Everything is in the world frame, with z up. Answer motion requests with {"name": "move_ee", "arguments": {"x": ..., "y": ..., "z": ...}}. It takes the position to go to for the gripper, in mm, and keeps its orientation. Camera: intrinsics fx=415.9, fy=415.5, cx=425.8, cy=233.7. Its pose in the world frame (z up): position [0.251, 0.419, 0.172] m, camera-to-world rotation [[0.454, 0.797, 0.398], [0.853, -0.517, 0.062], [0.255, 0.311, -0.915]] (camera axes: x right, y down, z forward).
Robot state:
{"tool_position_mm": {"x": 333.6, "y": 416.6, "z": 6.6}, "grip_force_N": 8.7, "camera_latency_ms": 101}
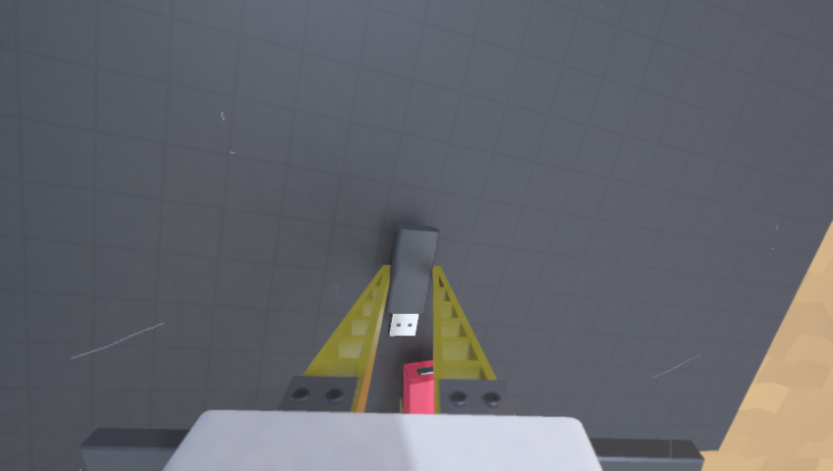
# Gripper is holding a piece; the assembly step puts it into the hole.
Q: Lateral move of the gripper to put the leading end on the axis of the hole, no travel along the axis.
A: {"name": "move_ee", "arguments": {"x": 339.9, "y": 428.0, "z": 10.8}}
